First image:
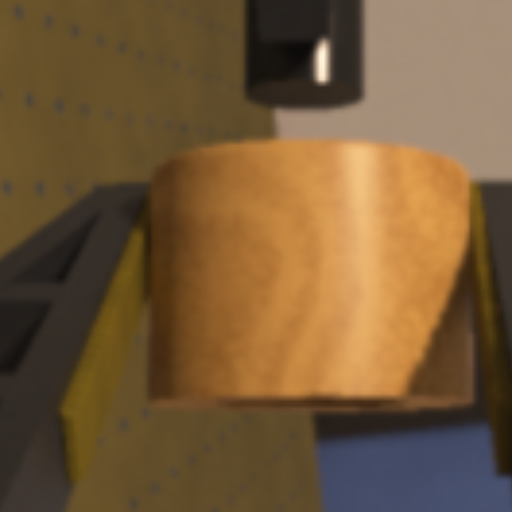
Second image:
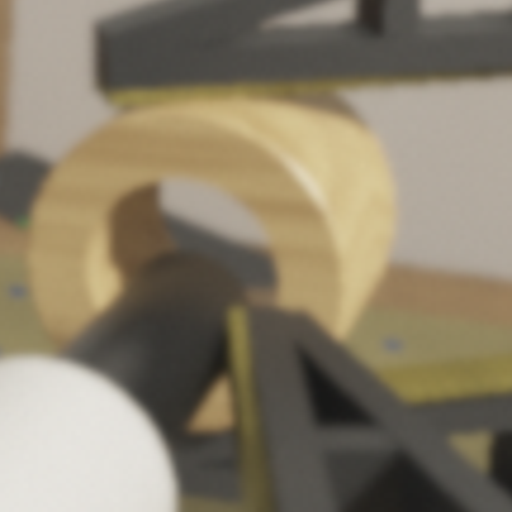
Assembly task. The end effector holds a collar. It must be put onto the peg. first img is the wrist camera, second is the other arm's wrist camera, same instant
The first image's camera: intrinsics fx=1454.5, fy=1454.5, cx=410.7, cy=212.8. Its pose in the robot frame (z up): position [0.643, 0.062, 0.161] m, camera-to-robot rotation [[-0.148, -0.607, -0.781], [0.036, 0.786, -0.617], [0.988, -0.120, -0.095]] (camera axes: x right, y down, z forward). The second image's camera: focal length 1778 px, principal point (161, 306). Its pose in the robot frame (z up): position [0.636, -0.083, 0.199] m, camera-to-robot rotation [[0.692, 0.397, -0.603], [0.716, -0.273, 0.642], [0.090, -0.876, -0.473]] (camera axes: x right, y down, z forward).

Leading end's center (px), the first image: (312, 174)
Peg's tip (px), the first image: (304, 96)
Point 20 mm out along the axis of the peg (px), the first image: (303, 378)
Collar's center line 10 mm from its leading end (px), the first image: (311, 313)
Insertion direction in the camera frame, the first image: [-0.01, -0.98, 0.18]
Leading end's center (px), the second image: (181, 276)
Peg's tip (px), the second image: (187, 314)
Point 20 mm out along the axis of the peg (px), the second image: (266, 219)
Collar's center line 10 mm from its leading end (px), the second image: (222, 230)
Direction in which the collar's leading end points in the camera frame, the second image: [-0.31, 0.34, -0.89]
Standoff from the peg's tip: 5 mm
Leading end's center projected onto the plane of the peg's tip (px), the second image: (157, 303)
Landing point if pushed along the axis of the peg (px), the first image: (312, 103)
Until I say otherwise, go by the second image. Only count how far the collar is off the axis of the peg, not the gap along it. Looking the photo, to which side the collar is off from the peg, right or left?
Left
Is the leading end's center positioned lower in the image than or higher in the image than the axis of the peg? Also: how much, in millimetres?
0 mm
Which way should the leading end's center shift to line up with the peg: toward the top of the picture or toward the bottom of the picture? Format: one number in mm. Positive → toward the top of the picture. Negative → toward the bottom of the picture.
0
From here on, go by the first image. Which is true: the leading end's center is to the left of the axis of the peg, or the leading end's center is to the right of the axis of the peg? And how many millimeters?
1 mm right
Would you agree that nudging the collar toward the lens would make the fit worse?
No
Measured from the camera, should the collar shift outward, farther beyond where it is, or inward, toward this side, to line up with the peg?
Inward
